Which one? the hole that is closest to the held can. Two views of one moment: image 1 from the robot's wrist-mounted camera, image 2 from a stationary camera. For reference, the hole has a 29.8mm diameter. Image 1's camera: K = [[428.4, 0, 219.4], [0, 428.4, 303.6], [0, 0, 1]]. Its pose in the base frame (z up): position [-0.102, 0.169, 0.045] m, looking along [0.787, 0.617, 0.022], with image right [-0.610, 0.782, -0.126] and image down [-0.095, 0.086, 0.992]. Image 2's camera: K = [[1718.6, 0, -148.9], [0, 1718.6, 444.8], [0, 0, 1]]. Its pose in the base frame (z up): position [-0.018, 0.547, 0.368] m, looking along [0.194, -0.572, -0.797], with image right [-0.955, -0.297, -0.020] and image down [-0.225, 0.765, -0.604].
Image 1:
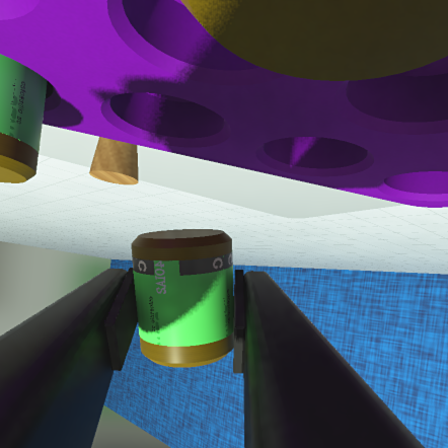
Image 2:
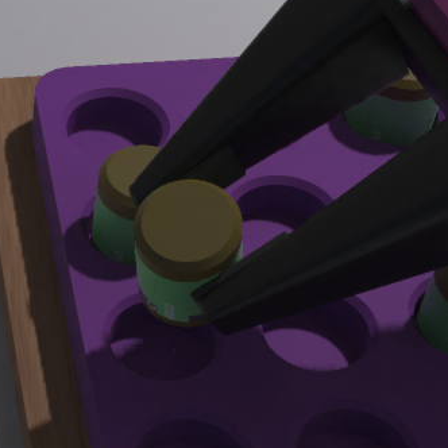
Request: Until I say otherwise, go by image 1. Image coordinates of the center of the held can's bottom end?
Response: (181, 233)

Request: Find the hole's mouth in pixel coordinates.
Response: (167, 123)

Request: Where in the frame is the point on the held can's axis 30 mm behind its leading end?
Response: (188, 340)

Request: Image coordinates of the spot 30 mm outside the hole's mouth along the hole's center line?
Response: (153, 238)

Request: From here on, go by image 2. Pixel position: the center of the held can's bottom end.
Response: (189, 285)

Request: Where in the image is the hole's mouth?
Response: (163, 335)

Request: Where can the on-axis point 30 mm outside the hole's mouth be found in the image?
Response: (177, 261)

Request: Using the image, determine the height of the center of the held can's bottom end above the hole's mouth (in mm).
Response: 27.8 mm

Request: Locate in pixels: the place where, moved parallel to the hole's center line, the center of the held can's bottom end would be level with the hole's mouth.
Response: (175, 353)

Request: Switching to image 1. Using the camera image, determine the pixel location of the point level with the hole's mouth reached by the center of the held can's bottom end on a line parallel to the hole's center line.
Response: (194, 127)

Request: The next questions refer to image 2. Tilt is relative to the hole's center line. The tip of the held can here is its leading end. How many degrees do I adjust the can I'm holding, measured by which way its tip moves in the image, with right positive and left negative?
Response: -6°

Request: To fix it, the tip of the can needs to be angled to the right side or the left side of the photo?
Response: It needs to be angled to the left side.

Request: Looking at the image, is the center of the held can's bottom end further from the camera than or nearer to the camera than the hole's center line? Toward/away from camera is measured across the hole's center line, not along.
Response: nearer

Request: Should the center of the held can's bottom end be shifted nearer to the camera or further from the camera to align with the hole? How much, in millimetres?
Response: further, 6.0 mm

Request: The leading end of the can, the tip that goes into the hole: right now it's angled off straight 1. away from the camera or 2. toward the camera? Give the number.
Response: 1
